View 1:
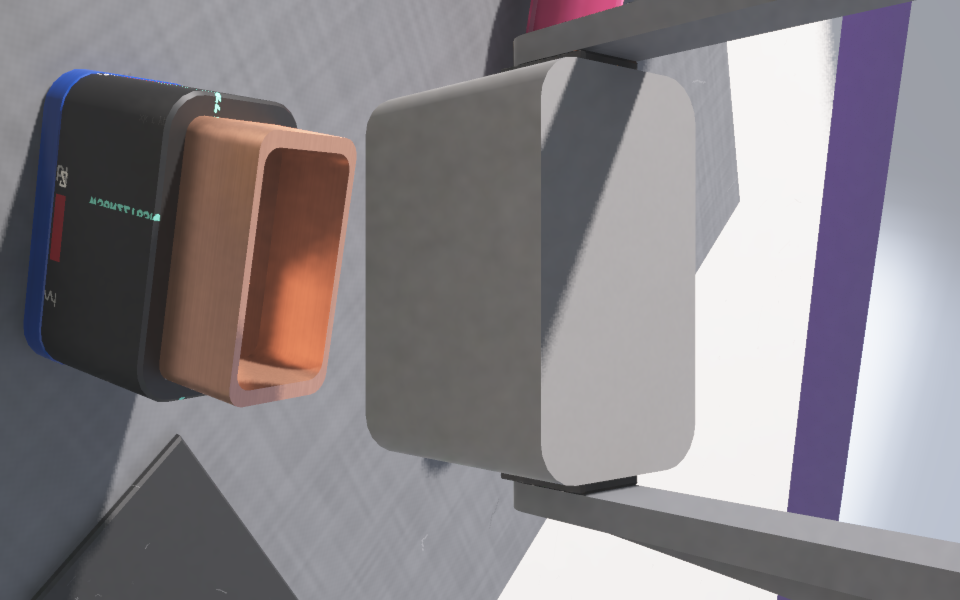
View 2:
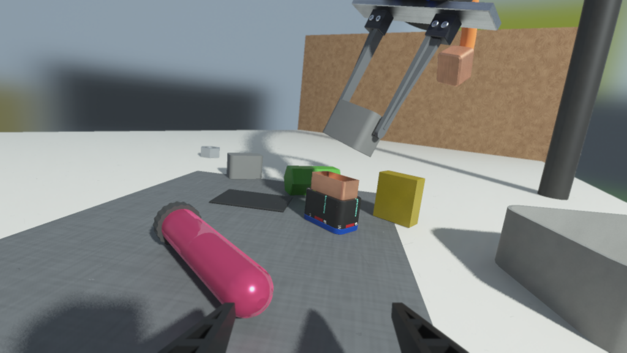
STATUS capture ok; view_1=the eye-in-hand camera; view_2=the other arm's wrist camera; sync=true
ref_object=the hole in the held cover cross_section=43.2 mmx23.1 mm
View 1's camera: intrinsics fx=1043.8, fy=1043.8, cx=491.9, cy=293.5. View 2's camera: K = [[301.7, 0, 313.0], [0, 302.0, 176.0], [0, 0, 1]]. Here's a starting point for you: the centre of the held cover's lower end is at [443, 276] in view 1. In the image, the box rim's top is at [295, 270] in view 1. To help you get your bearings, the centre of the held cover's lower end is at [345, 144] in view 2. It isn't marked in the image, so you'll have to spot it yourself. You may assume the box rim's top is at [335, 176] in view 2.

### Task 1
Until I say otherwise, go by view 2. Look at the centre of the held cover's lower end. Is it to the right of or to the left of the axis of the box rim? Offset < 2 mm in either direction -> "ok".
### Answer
Right
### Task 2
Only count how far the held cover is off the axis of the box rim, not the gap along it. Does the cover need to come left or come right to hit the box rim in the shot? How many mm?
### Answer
Left, 6.1 mm
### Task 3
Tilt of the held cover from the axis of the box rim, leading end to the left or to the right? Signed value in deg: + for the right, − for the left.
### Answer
-21
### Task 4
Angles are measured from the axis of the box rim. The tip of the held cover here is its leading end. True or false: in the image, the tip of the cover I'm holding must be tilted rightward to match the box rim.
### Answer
True
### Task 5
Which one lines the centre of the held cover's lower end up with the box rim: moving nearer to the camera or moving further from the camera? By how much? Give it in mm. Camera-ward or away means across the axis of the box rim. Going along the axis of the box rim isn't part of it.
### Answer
Further, 1.3 mm
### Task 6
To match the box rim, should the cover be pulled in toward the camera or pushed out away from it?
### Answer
Pushed out
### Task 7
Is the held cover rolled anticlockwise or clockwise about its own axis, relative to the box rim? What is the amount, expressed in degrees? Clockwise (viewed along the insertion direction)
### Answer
Clockwise, 1°
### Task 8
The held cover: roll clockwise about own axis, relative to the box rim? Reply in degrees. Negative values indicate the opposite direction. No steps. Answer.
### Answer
1
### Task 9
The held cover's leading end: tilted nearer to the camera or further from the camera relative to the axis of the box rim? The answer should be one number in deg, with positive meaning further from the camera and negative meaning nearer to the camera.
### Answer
-4
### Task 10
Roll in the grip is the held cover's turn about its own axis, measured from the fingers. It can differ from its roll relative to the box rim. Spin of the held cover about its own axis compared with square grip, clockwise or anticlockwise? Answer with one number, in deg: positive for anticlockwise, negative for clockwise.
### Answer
0
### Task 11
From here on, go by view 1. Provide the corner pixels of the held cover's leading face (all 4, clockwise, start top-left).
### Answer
[364, 94], [513, 117], [513, 437], [364, 455]
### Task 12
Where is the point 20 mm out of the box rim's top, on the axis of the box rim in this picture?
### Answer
[399, 299]
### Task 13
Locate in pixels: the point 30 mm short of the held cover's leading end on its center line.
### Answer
[608, 272]
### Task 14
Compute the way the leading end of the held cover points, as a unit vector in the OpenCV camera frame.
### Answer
[-0.66, 0.00, 0.75]
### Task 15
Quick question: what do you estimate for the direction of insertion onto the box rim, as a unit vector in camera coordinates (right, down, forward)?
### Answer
[-0.83, -0.22, 0.51]
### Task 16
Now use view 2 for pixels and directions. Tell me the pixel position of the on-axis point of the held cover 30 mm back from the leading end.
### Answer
[362, 112]
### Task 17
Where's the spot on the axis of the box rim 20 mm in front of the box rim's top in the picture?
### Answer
[337, 153]
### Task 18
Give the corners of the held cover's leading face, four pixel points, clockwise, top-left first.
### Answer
[320, 131], [337, 139], [372, 158], [355, 150]
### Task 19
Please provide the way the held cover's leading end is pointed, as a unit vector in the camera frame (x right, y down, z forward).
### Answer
[-0.45, 0.88, 0.16]
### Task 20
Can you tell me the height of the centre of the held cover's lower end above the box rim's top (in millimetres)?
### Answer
29.0 mm
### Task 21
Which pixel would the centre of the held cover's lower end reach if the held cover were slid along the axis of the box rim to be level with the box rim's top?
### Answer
[341, 177]
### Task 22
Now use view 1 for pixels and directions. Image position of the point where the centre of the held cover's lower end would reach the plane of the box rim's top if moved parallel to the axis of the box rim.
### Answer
[285, 235]
